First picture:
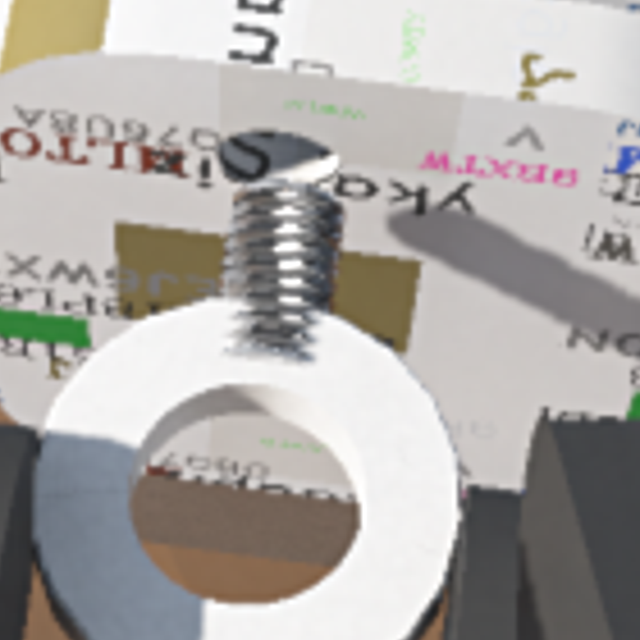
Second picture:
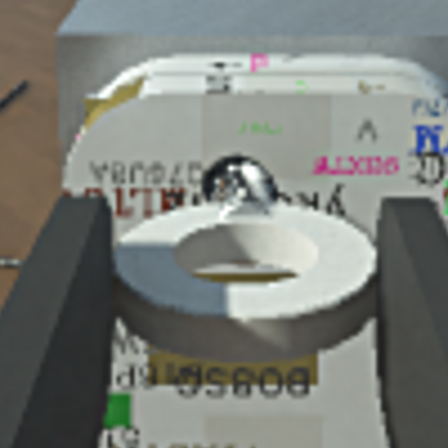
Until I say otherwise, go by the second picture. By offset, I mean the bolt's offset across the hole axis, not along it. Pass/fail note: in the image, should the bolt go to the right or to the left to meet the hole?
To the left
